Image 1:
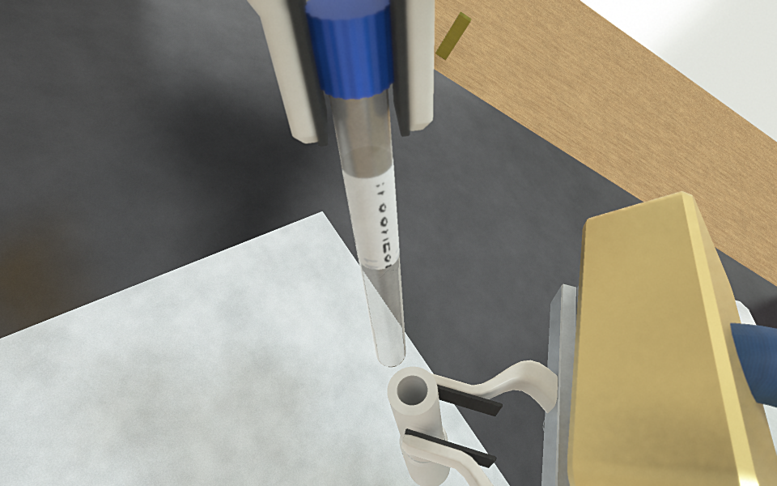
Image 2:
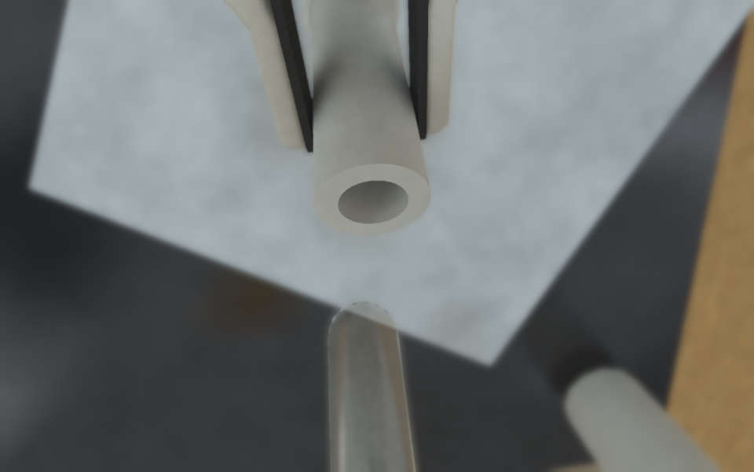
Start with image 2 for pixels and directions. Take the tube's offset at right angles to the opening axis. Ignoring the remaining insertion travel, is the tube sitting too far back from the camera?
Yes.
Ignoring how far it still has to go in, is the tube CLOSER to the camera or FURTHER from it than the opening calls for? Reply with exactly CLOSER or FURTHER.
FURTHER
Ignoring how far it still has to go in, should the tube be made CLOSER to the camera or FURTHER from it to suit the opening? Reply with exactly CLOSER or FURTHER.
CLOSER
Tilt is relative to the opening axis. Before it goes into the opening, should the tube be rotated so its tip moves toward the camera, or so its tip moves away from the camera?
It should be rotated so its tip moves toward the camera.
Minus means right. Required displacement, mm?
-2.9 mm
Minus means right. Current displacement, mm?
2.9 mm
